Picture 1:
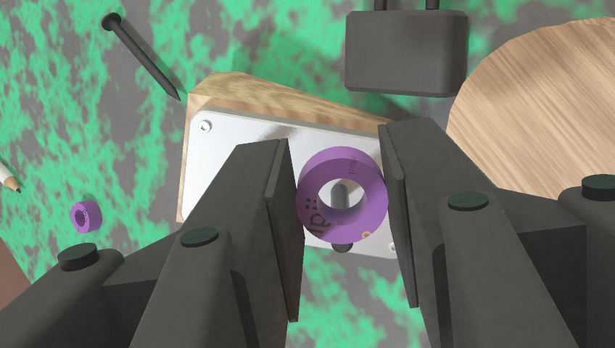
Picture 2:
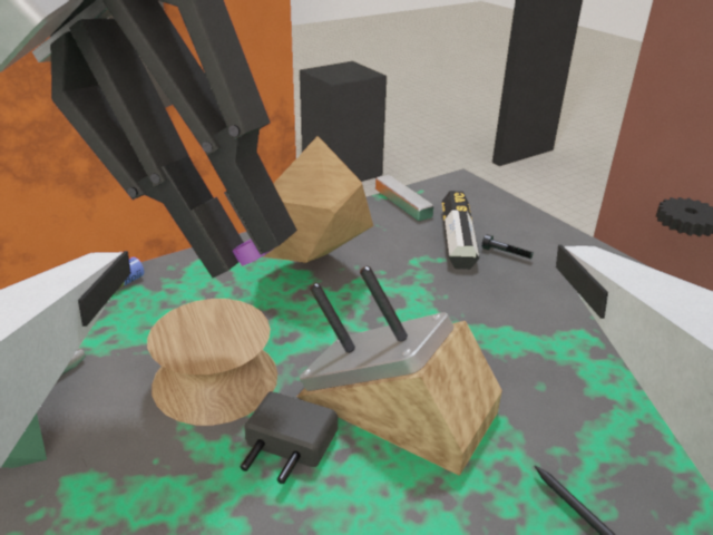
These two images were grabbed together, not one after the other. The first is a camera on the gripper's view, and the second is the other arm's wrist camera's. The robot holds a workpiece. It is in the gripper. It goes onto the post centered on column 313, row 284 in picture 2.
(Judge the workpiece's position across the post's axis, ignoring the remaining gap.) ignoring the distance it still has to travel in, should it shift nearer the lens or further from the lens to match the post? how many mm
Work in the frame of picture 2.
further from the lens, 22 mm
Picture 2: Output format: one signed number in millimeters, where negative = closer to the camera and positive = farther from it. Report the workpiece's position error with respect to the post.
-22
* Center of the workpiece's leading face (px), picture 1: [340, 187]
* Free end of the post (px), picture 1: [342, 244]
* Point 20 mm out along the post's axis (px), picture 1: [344, 281]
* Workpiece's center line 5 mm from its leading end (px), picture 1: [341, 195]
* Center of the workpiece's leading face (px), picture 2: [258, 256]
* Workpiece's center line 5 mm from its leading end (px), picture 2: [253, 247]
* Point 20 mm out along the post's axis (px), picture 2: [294, 251]
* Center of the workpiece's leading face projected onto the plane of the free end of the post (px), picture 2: [289, 308]
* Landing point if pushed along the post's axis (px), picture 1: [338, 147]
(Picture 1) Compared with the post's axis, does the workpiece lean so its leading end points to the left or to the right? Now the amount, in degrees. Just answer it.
0°
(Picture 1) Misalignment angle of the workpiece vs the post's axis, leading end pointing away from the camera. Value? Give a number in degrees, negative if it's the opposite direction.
0
